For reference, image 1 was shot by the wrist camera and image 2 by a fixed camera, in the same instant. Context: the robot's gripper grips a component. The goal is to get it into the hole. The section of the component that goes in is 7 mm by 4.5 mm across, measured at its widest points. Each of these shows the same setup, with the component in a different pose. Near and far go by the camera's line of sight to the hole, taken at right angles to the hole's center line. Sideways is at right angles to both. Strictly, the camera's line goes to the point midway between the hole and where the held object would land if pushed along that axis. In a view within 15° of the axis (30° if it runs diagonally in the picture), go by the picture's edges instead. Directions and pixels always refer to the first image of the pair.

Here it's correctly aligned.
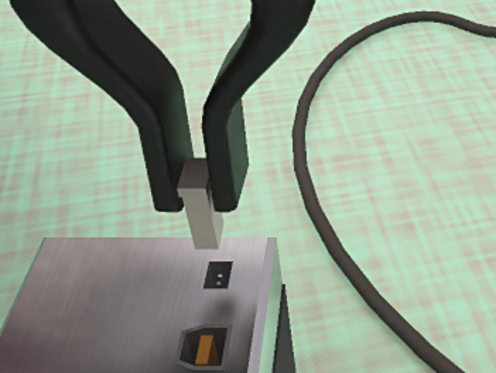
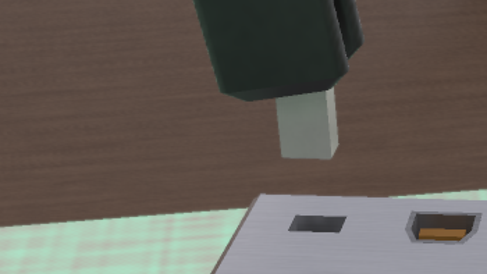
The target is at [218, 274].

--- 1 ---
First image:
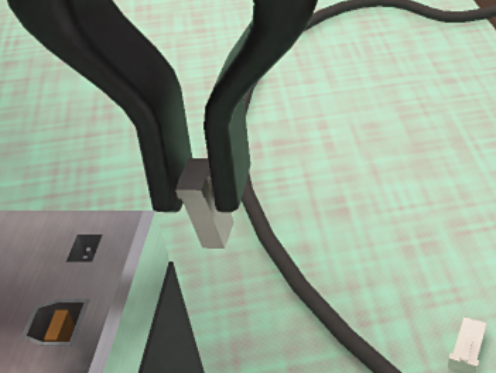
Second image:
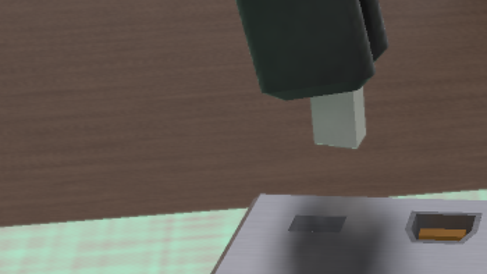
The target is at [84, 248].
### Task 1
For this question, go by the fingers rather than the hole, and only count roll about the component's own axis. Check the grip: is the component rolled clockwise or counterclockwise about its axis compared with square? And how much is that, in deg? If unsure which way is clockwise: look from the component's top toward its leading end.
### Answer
Clockwise, 7°
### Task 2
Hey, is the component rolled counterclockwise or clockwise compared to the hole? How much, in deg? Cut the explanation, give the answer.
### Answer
Clockwise, 7°
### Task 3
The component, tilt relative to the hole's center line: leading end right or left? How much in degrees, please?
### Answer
Right, 7°
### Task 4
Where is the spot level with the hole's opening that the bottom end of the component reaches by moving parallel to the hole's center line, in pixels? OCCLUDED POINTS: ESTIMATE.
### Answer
[219, 240]
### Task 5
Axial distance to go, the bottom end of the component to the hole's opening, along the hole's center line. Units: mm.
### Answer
1.3 mm
